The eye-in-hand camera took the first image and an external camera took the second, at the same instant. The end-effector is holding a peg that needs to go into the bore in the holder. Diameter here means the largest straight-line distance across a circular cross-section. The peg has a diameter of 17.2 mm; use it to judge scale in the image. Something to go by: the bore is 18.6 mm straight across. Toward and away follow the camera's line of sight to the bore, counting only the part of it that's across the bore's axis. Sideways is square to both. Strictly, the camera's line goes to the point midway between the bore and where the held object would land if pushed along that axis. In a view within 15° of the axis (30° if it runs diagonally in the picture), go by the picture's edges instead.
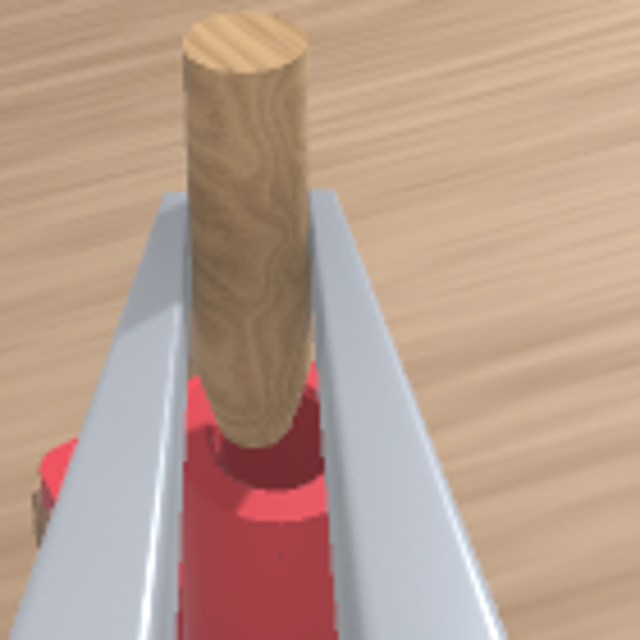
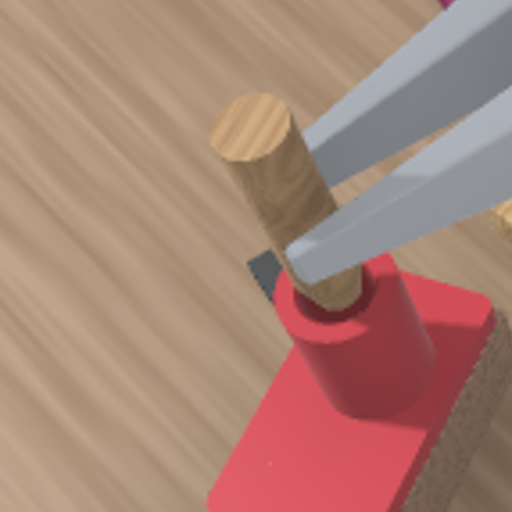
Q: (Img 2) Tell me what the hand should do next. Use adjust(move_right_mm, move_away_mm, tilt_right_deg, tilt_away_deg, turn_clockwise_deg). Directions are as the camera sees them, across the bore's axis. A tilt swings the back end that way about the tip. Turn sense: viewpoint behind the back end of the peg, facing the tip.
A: adjust(-0.4, 3.0, 1, 0, 0)
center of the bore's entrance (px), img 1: [274, 431]
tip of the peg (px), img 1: [254, 416]
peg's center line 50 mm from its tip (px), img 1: [246, 122]
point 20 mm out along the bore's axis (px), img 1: [273, 321]
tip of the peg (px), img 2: [338, 289]
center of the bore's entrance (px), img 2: [335, 287]
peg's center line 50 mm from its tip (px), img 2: [270, 163]
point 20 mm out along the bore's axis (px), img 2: [311, 239]
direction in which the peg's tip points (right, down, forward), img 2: [0.19, 0.50, 0.85]
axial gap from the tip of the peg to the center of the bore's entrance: 2.8 mm
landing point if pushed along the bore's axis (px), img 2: [342, 296]
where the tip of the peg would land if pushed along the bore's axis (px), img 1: [254, 431]
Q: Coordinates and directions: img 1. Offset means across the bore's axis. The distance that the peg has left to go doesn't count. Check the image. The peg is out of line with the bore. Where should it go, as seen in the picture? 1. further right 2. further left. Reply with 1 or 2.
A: 1
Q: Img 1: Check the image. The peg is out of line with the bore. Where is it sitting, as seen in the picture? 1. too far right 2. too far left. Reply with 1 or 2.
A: 2
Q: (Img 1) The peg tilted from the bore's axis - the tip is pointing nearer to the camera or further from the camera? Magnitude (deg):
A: nearer, 1°
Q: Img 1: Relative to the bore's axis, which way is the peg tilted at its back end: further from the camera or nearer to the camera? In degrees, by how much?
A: further, 1°
